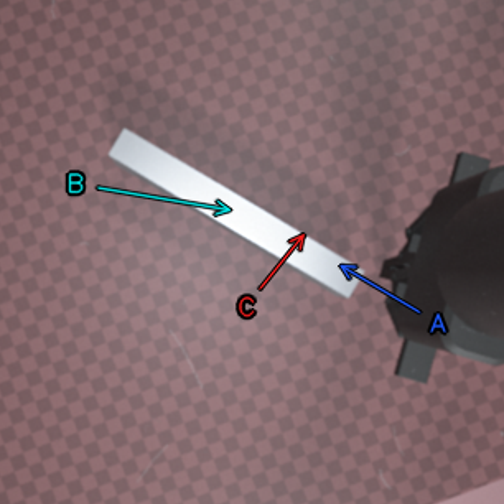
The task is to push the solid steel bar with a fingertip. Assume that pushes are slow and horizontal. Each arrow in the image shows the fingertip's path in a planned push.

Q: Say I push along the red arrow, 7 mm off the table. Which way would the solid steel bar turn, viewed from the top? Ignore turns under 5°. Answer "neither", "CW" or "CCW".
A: CCW
